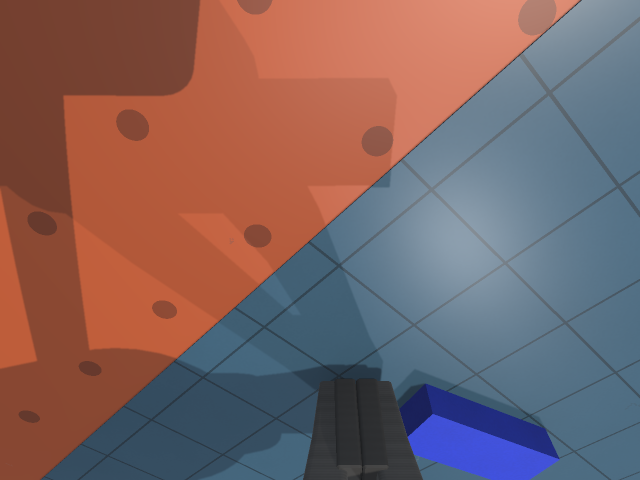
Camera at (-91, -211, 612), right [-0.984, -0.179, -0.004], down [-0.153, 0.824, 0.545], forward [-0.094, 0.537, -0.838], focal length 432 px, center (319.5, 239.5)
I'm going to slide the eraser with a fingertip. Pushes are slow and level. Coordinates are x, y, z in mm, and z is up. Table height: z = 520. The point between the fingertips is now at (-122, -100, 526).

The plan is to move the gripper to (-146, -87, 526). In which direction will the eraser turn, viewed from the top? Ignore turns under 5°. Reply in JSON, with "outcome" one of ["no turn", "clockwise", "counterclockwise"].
{"outcome": "counterclockwise"}
